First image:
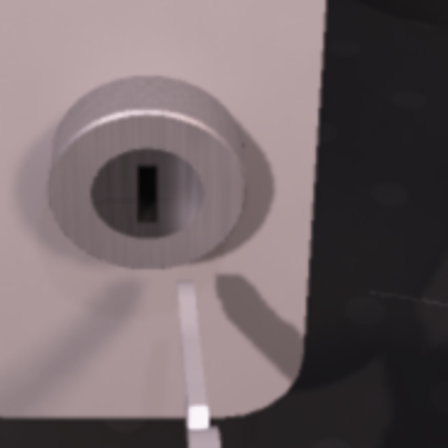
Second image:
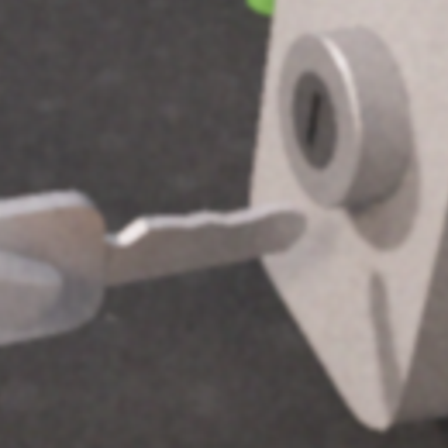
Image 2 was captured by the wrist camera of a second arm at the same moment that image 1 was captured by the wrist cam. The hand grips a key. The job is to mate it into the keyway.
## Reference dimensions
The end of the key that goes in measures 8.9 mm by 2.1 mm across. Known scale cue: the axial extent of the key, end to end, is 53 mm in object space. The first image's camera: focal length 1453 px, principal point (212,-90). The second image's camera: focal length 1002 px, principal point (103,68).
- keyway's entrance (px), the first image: (147,194)
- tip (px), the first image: (184,288)
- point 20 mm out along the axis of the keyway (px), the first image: (143,299)
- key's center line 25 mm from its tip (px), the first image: (197,430)
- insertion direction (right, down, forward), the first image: [-0.02, -0.45, 0.89]
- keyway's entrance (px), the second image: (313,120)
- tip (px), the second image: (303,220)
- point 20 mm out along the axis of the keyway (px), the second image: (184,135)
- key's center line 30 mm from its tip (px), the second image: (112,254)
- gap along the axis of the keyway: 1.9 mm
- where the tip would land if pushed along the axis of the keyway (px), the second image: (315,218)
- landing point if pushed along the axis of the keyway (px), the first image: (184,278)
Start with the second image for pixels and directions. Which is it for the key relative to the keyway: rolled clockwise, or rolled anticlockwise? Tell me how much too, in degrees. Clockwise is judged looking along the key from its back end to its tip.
anticlockwise, 1°
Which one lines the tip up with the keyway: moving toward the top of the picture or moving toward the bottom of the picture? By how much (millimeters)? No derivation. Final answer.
up, 14.4 mm
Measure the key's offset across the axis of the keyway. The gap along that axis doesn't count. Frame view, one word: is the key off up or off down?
down
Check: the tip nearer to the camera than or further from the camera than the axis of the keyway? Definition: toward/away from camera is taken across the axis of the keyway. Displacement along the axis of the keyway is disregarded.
further
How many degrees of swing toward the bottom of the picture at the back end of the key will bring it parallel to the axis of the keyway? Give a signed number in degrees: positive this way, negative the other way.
-2
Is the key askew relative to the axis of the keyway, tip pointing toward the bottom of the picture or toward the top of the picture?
up
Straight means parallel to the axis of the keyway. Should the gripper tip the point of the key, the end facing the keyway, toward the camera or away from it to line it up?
Toward the camera
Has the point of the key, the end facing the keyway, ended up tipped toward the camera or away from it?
Away from it
